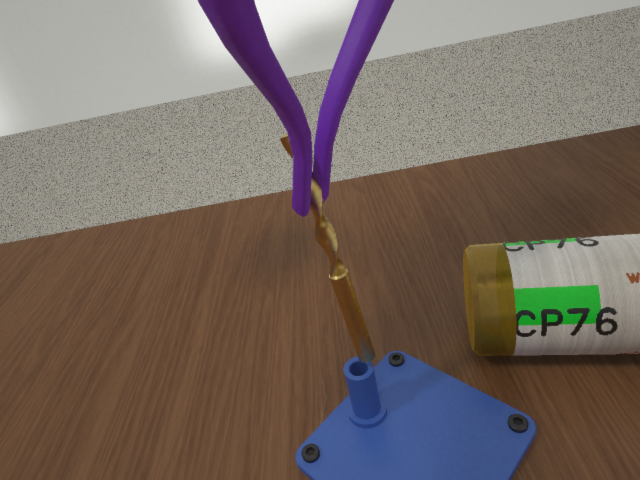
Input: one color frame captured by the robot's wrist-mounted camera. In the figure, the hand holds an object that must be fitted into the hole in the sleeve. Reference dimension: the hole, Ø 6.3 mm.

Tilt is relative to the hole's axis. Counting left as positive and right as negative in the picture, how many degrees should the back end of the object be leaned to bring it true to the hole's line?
-6°
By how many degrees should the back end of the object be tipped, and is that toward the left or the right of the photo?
6°, toward the right.
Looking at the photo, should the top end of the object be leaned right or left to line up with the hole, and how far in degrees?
Right, 6°
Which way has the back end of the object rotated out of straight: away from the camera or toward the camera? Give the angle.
Away from the camera, 4°
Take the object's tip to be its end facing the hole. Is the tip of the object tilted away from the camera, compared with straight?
No
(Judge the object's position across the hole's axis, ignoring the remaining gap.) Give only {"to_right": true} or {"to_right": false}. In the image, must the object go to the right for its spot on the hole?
{"to_right": false}
